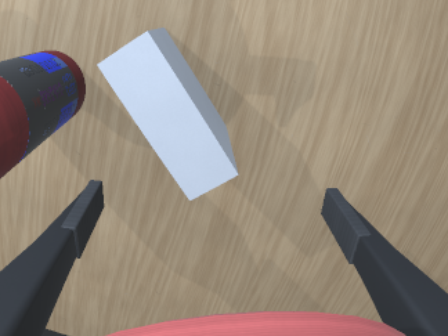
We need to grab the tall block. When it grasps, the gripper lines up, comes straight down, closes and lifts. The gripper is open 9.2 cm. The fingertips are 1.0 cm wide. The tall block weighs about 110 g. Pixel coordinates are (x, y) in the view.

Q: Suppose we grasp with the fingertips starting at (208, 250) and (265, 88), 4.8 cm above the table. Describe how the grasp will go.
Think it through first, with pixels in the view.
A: Way in: clear.
The fingers overlap it by 2.1 cm from their tips.
They only catch its edge, so the first finger pushes it aside.
Answer: A finger catches its edge, and pushes it aside.
